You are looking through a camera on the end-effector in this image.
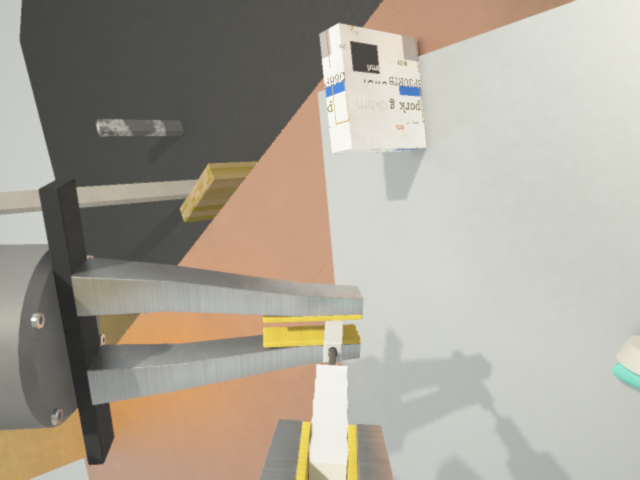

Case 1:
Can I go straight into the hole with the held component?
Yes. It's lined up and straight, so slide it straight in.
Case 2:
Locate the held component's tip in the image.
(332, 353)
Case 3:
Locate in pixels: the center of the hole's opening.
(332, 353)
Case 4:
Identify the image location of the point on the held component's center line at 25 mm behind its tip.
(330, 403)
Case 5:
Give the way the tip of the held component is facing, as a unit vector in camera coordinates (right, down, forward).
[0.06, -0.34, 0.94]
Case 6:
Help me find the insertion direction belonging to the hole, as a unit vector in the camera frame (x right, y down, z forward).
[0.06, -0.34, 0.94]
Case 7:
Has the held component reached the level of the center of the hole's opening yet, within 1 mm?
yes
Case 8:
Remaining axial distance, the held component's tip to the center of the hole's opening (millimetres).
0.1 mm
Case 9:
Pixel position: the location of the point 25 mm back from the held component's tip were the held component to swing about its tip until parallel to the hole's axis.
(330, 403)
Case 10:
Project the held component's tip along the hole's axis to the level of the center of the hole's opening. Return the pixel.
(332, 353)
